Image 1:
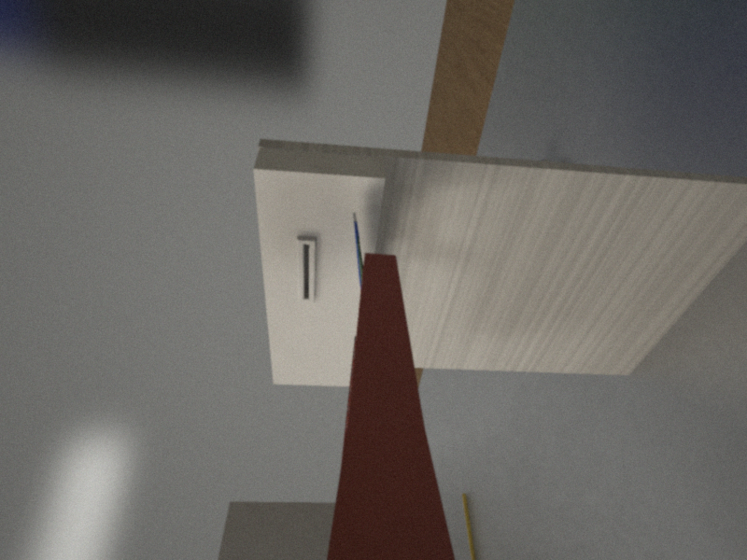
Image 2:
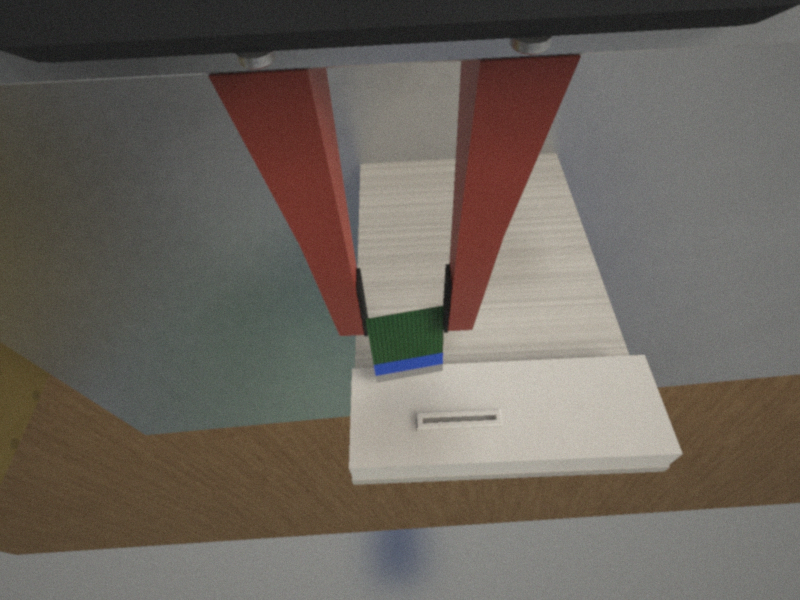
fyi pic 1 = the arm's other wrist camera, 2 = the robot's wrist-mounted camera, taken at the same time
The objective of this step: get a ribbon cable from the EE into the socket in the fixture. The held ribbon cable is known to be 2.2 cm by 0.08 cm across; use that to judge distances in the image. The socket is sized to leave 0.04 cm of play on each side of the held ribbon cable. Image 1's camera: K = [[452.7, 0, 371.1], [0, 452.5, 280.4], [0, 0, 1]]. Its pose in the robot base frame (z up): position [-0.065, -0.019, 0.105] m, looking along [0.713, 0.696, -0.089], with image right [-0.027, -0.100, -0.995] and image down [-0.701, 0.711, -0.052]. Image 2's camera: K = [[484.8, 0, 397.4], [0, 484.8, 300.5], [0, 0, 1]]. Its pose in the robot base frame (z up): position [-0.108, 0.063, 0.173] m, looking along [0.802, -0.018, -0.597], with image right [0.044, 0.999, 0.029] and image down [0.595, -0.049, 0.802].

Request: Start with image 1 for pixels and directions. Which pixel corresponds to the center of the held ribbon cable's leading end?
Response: [357, 244]

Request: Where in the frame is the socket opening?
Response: [306, 273]

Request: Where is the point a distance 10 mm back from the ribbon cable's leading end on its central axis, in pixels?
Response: [360, 268]

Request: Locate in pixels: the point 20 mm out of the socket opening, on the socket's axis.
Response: [300, 323]

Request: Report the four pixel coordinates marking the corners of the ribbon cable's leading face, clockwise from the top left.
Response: [352, 213], [355, 212], [360, 272], [358, 272]

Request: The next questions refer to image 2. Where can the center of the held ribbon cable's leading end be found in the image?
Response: [409, 375]

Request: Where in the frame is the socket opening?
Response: [459, 418]

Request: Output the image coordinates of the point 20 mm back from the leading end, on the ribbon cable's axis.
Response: [406, 338]

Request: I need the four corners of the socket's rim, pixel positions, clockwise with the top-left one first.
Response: [422, 417], [495, 414], [496, 419], [422, 422]

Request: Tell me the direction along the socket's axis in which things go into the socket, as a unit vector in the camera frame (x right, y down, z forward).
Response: [0.04, 0.60, 0.80]

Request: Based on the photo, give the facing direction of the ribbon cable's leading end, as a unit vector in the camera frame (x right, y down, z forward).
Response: [0.06, 0.66, 0.75]

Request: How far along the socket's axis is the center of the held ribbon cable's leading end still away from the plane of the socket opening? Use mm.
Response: 2.4 mm

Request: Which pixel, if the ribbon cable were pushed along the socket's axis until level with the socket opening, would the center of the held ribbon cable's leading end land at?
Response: [409, 379]

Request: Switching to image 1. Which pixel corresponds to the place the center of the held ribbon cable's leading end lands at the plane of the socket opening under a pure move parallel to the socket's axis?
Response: [356, 239]

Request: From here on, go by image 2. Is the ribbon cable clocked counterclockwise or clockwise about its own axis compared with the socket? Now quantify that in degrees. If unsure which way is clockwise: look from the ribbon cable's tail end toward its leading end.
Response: counterclockwise, 8°

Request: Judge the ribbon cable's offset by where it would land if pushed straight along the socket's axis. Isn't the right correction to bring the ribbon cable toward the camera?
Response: Yes

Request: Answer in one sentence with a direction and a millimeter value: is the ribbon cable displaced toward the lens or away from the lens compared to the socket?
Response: It is displaced 12.8 mm away from the lens.

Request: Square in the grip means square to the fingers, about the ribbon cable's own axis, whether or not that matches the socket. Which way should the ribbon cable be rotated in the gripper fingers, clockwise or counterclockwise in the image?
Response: Clockwise

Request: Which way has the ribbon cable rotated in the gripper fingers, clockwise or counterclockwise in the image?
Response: Counterclockwise

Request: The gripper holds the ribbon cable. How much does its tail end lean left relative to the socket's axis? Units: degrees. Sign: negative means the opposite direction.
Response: 1

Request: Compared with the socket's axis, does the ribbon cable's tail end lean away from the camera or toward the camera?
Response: away

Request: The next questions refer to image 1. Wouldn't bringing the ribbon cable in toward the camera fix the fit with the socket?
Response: No

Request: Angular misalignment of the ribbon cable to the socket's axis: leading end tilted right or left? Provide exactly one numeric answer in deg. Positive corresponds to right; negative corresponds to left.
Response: -5

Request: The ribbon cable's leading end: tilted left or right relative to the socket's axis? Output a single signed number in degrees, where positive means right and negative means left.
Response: -5
